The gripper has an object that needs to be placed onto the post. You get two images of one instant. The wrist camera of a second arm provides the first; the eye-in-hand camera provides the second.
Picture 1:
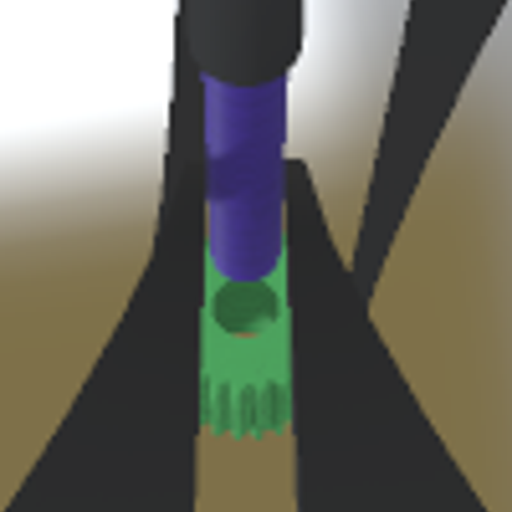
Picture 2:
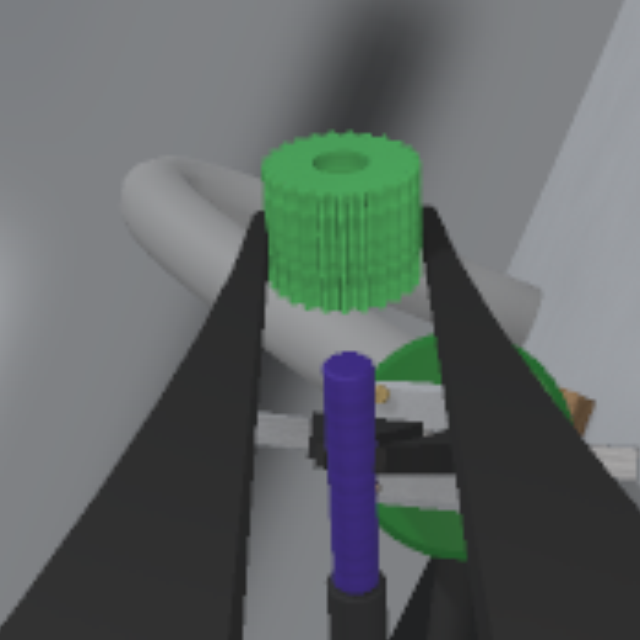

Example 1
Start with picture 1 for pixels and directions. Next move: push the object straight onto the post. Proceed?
Yes. It's lined up and straight, so guide it straight on.
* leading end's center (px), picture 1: [245, 306]
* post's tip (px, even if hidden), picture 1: [245, 252]
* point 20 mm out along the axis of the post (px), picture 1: [245, 319]
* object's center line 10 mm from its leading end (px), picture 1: [245, 337]
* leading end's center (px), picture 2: [345, 274]
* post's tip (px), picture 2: [348, 363]
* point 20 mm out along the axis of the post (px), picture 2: [344, 250]
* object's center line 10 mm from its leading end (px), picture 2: [342, 214]
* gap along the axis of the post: 16 mm
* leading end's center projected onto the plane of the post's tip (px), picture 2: [348, 363]
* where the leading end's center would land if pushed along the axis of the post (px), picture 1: [245, 252]
